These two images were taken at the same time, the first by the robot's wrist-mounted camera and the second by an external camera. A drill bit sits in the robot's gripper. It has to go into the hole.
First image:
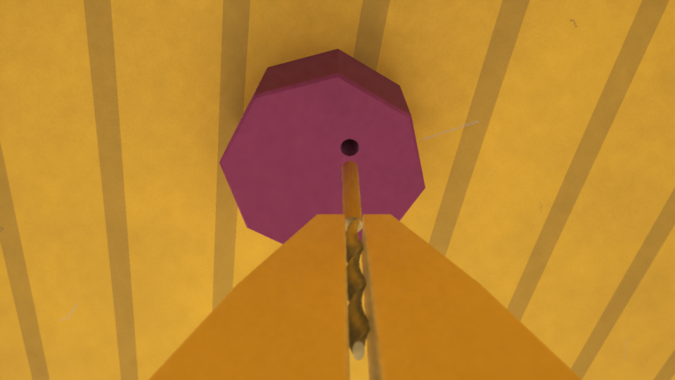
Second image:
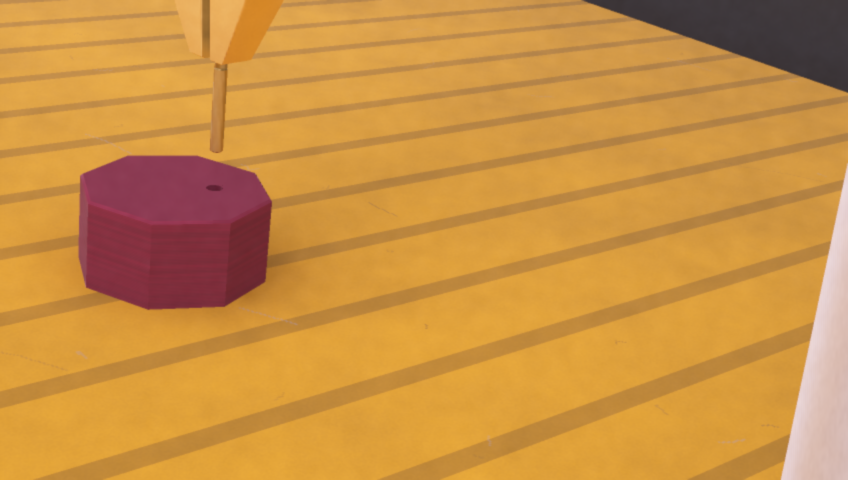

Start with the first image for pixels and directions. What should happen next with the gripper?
It's lined up and straight, so guide it straight in.
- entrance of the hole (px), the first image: (349, 147)
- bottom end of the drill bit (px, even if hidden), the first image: (349, 167)
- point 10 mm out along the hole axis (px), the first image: (350, 163)
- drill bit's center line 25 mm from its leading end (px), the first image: (352, 221)
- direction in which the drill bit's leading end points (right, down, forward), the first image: [0.00, -0.50, 0.87]
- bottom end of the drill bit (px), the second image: (216, 150)
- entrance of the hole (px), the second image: (214, 188)
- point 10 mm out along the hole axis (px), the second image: (216, 158)
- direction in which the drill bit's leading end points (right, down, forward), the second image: [-0.11, 0.91, 0.40]
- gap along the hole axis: 12.4 mm
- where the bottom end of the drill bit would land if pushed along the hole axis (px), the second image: (213, 187)
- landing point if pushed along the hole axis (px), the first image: (348, 147)
